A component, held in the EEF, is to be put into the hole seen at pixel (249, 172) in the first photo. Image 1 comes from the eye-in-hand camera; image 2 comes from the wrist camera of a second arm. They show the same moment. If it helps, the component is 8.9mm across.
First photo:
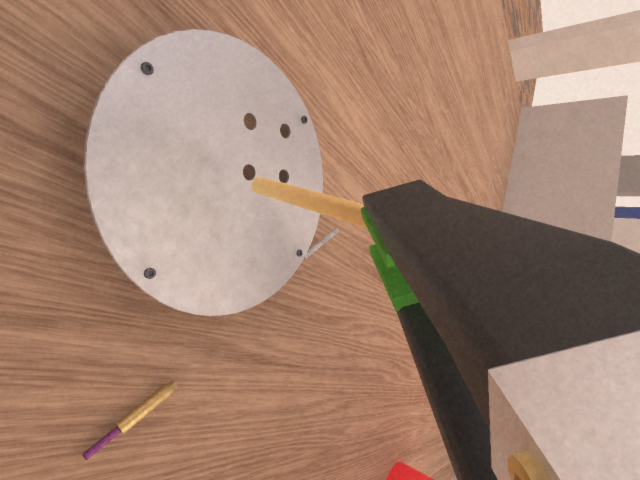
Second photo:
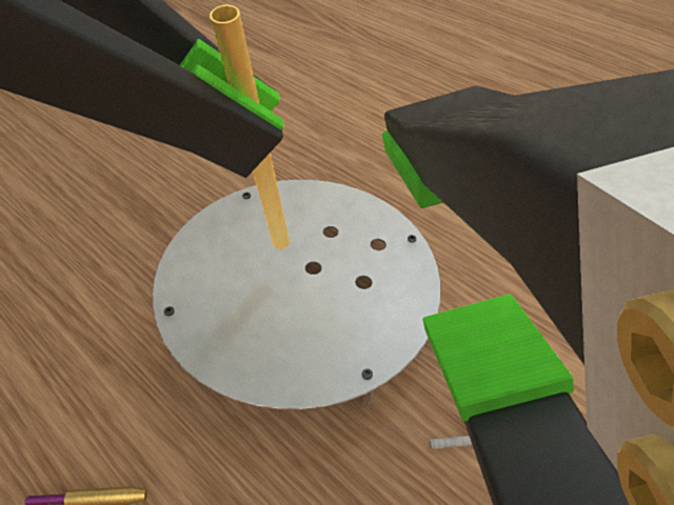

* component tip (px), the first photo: [258, 185]
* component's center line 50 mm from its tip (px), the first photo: [334, 207]
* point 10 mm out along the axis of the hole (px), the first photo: [260, 172]
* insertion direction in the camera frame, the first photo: [-0.78, -0.10, 0.61]
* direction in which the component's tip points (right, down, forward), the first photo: [-0.76, -0.28, 0.59]
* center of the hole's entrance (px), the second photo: [313, 268]
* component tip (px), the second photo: [281, 242]
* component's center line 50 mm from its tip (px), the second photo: [265, 180]
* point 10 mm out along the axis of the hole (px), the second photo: [313, 256]
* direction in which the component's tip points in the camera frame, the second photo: [0.04, 0.51, 0.86]
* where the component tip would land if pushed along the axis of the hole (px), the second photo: [283, 272]
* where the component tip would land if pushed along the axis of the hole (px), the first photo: [228, 185]

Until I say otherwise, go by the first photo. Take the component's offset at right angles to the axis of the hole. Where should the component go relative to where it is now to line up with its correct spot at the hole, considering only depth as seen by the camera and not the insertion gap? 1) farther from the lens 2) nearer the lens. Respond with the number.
1

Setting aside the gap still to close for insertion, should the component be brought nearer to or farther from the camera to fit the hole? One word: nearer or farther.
farther

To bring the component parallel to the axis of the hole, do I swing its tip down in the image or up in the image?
down

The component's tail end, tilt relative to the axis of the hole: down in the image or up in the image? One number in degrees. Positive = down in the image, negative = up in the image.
11

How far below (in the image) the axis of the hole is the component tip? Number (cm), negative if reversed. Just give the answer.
0.7

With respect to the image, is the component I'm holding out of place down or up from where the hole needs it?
down
